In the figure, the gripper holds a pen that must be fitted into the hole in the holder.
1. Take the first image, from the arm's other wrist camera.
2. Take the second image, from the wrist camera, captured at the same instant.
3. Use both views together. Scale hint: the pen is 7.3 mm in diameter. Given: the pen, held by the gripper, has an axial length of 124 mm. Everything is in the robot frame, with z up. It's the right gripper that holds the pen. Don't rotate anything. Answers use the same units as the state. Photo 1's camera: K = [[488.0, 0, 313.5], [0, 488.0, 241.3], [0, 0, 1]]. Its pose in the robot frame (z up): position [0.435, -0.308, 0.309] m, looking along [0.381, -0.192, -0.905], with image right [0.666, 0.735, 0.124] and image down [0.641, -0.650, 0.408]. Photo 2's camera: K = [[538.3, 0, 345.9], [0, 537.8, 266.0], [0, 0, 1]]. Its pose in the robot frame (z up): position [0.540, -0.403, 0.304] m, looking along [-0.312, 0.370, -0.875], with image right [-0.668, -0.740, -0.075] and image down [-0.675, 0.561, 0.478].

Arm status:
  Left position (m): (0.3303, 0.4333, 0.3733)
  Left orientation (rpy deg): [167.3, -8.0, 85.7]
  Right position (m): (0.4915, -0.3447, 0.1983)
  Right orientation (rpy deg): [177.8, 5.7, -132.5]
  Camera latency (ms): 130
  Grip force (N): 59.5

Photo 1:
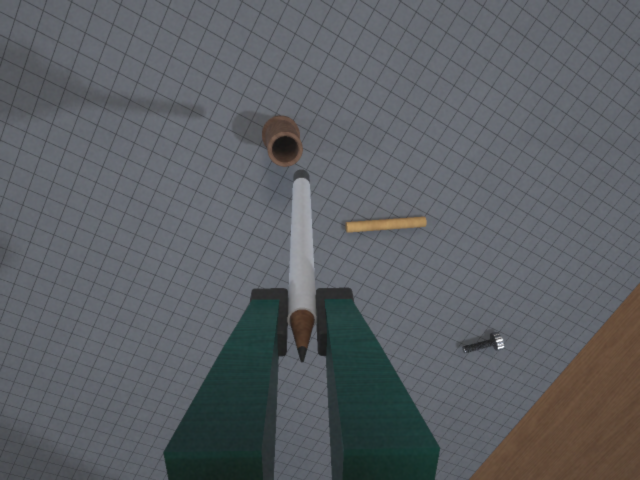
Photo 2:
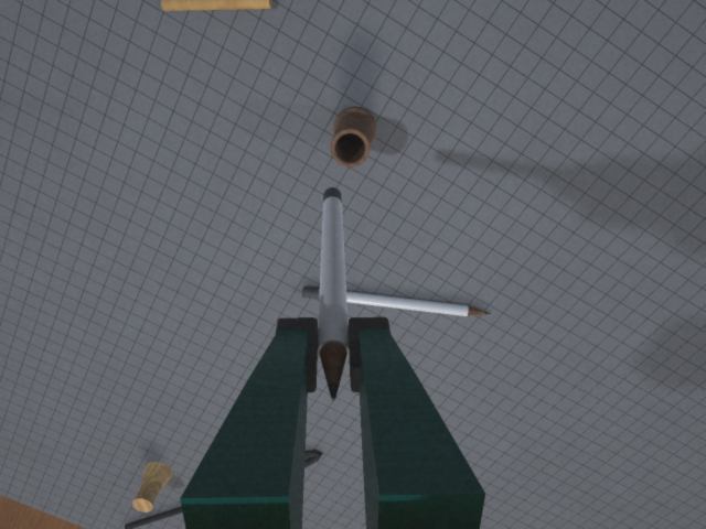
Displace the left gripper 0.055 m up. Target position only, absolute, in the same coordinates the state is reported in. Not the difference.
(0.3303, 0.4333, 0.4283)

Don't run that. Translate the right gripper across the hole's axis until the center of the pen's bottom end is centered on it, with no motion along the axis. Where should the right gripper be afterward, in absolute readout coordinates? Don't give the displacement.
(0.4910, -0.3483, 0.1983)
